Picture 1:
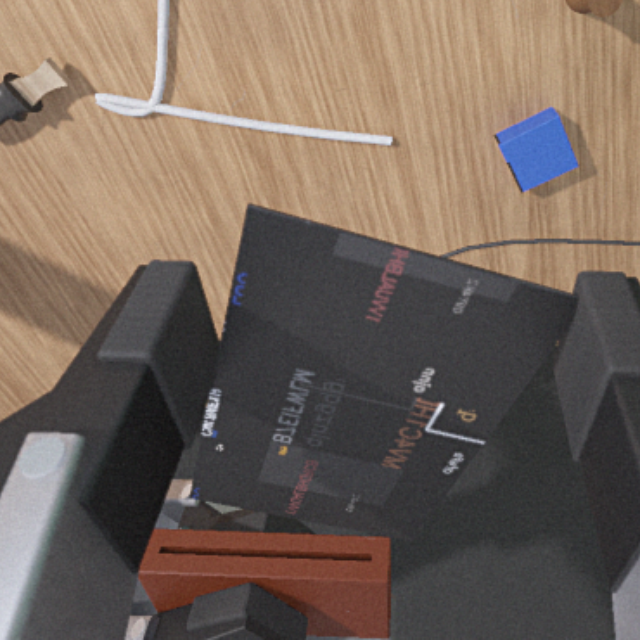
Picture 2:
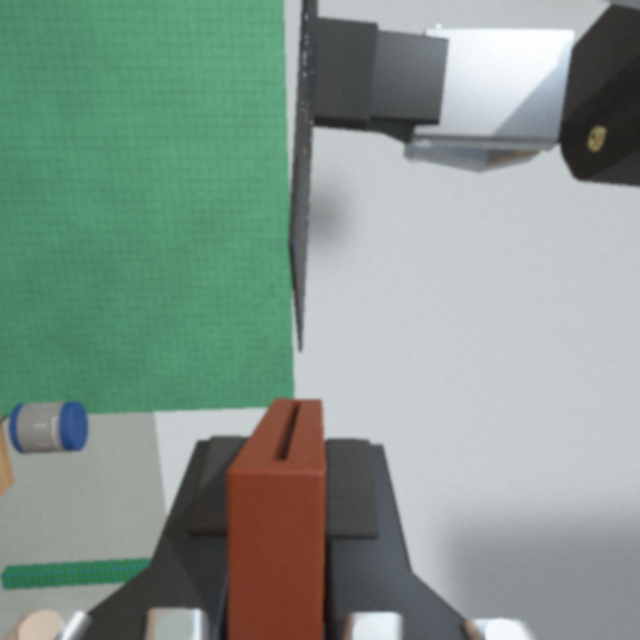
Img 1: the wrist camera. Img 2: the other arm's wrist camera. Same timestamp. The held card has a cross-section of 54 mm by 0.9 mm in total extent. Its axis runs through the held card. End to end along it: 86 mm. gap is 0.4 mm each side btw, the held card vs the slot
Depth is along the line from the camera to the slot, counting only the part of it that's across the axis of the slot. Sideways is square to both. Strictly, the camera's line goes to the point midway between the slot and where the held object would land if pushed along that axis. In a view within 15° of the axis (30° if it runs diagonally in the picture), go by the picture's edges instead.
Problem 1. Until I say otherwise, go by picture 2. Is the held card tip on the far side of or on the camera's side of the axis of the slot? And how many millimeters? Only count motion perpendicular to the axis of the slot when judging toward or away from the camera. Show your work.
Picture 2: tip at [296, 313], slot at [290, 422]
Picture 1: tip at [304, 519], slot at [265, 553]
Let g be the gap along the axis, d the offset away from picture 2's camera, and s the offset to the right in picture 2
s ≈ 0.8 mm
In picture 2 it looks 20.0 mm out along the axis: 0.99 g + 0.17 d = 20.0
In picture 1 it looks 10.4 mm across the axis (right is positive): 0.91 d - 0.42 s = 10.4
Solving: g = 18.2 mm, d = 11.8 mm
Answer: 11.8 mm to the far side
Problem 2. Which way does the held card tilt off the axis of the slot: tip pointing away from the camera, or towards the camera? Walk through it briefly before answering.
If it were straight, the held card would be seen about 92° from end-on
It's seen about 109° from end-on
Its back end leans 109 - 92 = 17° away from the camera, so its tip points towards the camera
Answer: Towards
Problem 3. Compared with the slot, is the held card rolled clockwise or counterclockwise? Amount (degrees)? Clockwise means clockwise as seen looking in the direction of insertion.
0 degrees
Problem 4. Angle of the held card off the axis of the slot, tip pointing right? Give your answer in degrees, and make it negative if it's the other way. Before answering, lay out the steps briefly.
Tip at [296, 313]
50 mm back along its center line: [309, 73]
If it were straight, that would be at [301, 17]
The difference has a component of 9.5 px right
At about 5.4 px/mm, that's 9.5 / 5.4 = 1.8 mm
Its back end leans asin(1.8 / 50) = 2° that way, so its tip points left
Answer: -2
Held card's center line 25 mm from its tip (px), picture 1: [329, 464]
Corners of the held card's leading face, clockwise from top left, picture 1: [196, 496], [406, 537], [406, 540], [195, 499]
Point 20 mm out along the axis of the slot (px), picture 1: [254, 512]
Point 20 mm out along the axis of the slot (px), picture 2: [292, 300]
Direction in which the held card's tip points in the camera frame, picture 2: [-0.04, 0.99, -0.17]
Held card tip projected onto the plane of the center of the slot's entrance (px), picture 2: [295, 411]
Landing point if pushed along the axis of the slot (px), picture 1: [310, 556]
